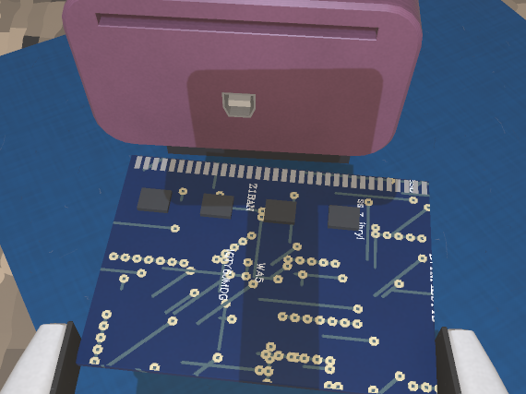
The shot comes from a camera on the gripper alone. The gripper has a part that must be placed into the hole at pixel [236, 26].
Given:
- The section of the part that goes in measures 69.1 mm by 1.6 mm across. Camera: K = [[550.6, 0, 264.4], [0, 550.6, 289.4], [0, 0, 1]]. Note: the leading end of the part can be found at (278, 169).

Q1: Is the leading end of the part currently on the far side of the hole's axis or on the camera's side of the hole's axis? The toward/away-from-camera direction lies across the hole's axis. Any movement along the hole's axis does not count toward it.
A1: far side
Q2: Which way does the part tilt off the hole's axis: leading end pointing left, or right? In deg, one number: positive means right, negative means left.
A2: 2
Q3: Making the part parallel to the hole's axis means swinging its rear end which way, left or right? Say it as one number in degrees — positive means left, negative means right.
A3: -2
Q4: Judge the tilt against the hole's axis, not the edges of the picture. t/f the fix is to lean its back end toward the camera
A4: true
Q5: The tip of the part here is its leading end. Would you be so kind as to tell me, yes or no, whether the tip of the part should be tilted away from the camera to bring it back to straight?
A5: Yes
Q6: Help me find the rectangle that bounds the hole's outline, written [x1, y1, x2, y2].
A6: [95, 13, 378, 40]
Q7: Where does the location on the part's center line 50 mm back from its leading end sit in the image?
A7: (254, 374)
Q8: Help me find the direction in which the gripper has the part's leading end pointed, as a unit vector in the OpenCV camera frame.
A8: [0.10, -0.89, 0.45]
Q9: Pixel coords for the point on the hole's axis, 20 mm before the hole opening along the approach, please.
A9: (229, 81)
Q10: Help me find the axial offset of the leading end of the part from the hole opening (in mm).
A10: 38 mm
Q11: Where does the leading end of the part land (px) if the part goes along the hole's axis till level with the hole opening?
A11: (285, 61)
